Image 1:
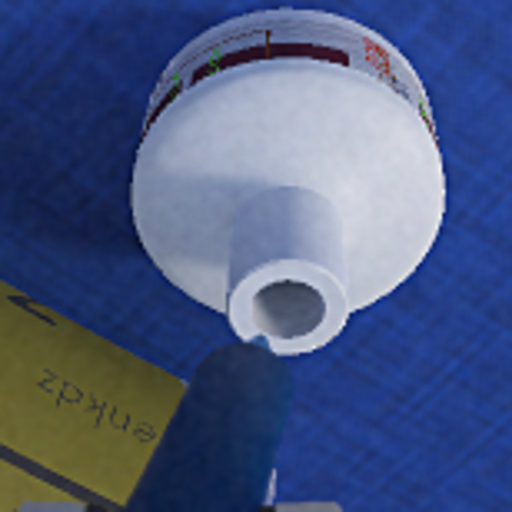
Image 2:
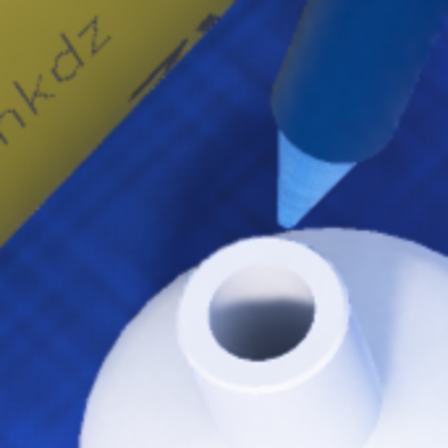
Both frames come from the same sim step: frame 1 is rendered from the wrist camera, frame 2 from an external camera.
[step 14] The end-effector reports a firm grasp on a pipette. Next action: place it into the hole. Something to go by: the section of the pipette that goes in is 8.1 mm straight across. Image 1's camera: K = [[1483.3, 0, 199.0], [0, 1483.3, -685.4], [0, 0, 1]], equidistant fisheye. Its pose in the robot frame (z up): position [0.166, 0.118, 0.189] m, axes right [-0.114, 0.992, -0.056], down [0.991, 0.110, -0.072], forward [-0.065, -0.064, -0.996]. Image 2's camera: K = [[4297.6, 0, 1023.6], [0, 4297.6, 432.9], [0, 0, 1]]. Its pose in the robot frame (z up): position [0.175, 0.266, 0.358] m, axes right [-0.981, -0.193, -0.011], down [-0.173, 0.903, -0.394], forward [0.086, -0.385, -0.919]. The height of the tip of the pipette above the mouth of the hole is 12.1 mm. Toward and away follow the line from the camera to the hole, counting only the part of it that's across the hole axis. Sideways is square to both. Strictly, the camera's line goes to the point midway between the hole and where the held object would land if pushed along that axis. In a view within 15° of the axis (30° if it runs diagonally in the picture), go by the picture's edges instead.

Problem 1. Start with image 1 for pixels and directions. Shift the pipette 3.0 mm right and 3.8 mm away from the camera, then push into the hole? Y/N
No. Swing the pipette's rear end 4 deg right and 20 deg away from the camera, pivoting on its tip. Then make that move, and slide it straight in.
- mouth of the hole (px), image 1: [287, 309]
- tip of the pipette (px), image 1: [260, 340]
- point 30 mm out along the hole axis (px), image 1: [286, 463]
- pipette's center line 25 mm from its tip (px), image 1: [236, 404]
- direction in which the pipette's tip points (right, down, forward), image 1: [0.13, 0.41, 0.90]
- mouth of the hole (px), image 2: [261, 312]
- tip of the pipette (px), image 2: [287, 218]
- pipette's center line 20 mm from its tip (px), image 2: [338, 100]
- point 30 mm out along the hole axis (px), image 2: [193, 147]
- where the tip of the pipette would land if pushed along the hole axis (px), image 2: [311, 282]
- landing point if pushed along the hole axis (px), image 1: [262, 284]

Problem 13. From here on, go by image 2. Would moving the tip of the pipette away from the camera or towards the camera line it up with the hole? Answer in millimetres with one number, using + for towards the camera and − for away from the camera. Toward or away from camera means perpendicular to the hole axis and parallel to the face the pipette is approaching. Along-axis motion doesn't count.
0.9

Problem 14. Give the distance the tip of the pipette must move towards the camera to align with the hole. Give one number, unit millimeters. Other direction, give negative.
0.9
